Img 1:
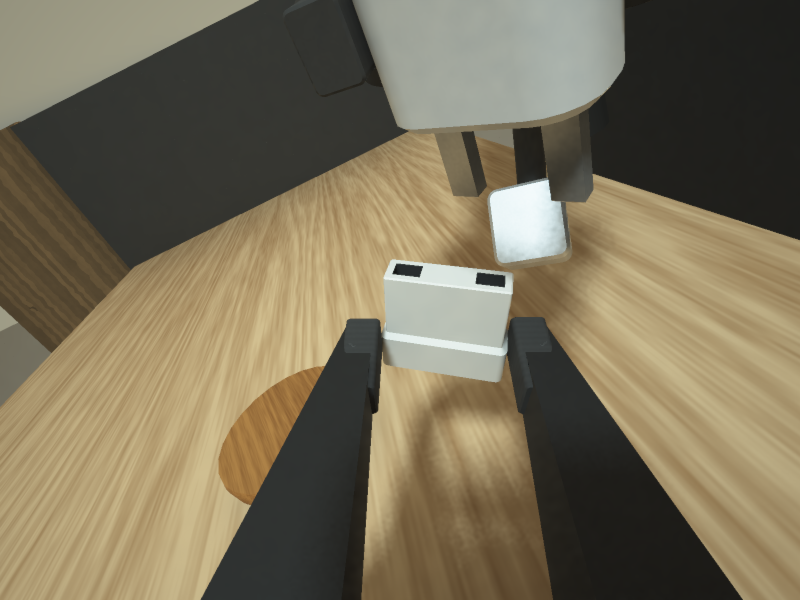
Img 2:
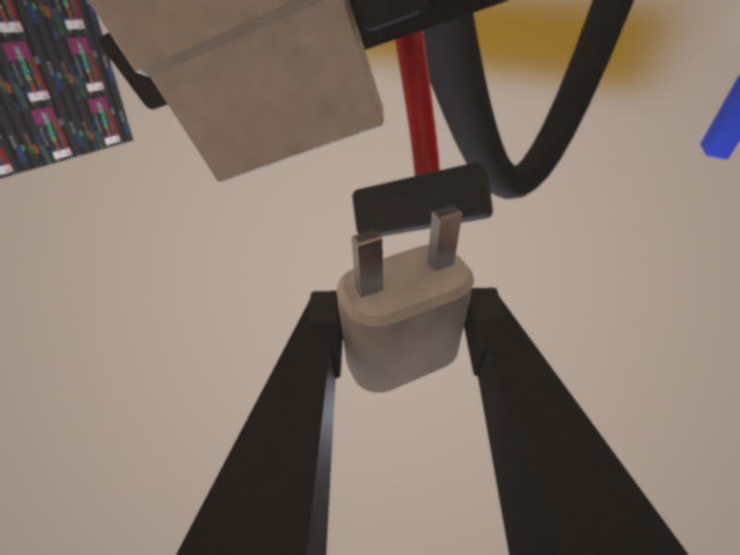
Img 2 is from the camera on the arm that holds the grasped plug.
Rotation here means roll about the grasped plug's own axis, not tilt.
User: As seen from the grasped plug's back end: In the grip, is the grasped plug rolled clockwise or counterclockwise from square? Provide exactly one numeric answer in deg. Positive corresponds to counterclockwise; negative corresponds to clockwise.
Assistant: -24
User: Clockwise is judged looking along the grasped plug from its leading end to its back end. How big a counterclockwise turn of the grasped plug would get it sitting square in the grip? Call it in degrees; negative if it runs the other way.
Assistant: -24
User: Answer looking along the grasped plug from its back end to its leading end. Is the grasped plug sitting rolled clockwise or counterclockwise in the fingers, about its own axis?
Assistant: clockwise
